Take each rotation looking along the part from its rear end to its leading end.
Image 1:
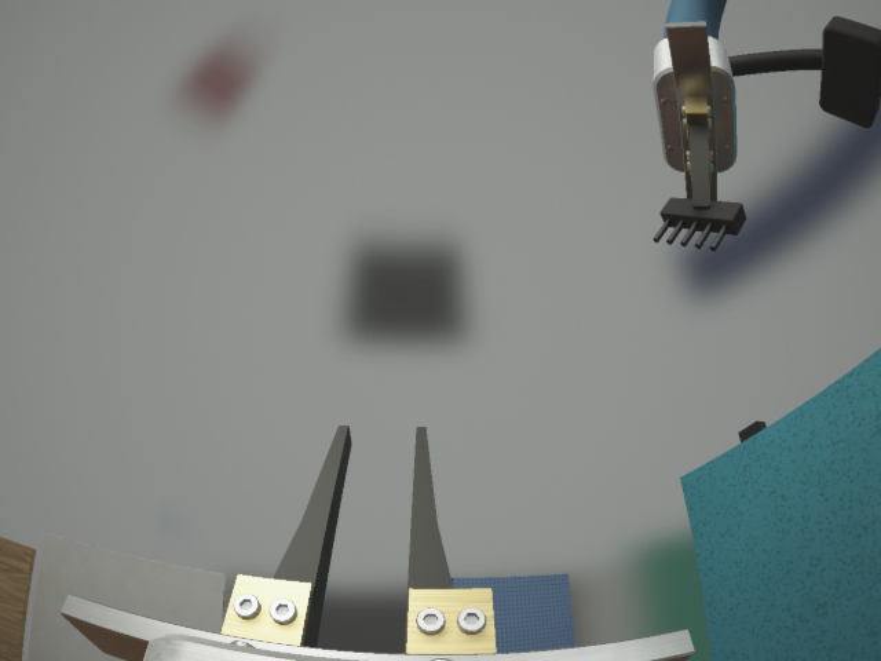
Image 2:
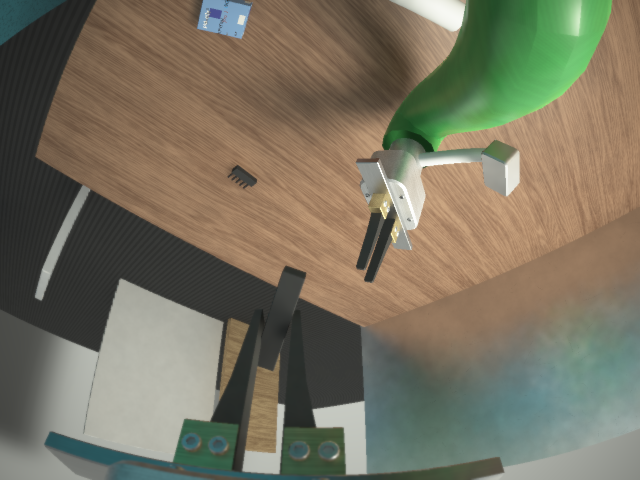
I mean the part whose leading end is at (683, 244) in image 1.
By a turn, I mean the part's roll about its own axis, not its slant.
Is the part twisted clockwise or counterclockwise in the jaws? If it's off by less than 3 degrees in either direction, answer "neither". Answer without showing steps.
clockwise
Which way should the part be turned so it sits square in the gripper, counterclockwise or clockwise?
counterclockwise
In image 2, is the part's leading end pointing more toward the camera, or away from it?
away
